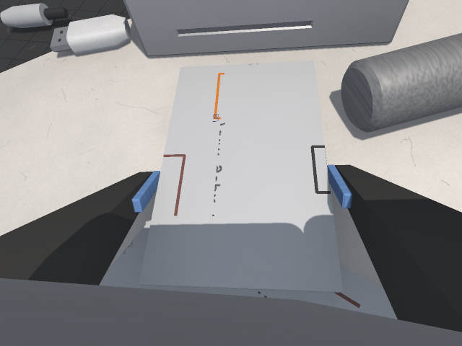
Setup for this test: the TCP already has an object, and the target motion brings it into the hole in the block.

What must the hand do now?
Shift the object 1 mm left and 6 mm to the near side. Then slide it straight in.
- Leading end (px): (245, 64)
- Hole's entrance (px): (243, 28)
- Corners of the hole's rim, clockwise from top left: (178, 30), (310, 22), (309, 26), (179, 35)
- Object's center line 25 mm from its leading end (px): (243, 111)
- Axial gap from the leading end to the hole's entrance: 15 mm
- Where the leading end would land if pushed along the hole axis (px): (246, 40)
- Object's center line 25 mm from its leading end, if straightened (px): (244, 111)
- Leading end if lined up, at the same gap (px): (242, 52)
